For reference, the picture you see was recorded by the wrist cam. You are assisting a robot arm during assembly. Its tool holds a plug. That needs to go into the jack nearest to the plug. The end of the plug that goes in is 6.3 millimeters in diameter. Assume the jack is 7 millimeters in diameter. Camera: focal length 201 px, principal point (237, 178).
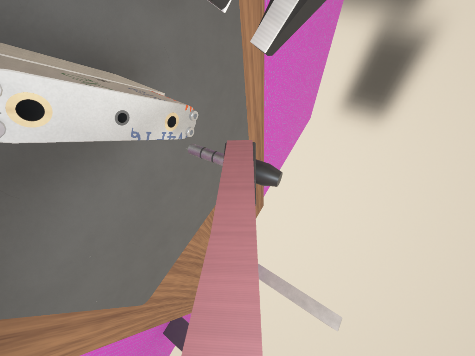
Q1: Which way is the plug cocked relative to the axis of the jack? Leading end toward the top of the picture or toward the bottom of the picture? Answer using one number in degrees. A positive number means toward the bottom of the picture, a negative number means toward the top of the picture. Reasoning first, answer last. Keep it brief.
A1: Leading end at (190, 148)
50 mm back along its center line: (273, 177)
If it were straight, that would be at (269, 186)
The difference has a component of 10.4 px toward the top of the picture
At about 2.09 px/mm, that's 10.4 / 2.09 = 5.0 mm
Its rear end leans asin(5.0 / 50) = 6° that way, so its leading end points toward the bottom of the picture
Answer: +6
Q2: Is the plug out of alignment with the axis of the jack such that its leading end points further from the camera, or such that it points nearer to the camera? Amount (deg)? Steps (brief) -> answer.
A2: If it were straight, the plug would be seen about 55° from end-on
It's seen about 54° from end-on
Its rear end leans 55 - 54 = 1° nearer to the camera, so its leading end points further from the camera
Answer: 1° further
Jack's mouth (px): (171, 121)
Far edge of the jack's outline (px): (175, 123)
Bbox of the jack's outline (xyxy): [167, 116, 176, 127]
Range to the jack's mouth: 12.9 cm
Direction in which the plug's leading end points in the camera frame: [-0.88, -0.33, 0.35]
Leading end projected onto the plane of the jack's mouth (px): (166, 136)
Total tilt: 6°
